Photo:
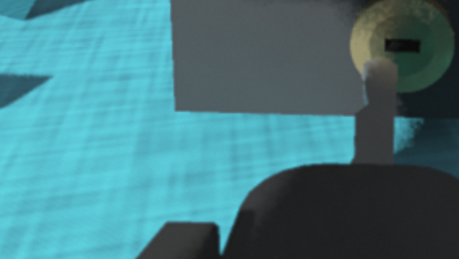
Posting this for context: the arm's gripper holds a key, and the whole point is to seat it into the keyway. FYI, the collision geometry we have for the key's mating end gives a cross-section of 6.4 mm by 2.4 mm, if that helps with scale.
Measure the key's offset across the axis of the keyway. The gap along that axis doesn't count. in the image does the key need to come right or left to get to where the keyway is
right

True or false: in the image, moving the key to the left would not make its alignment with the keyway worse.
False
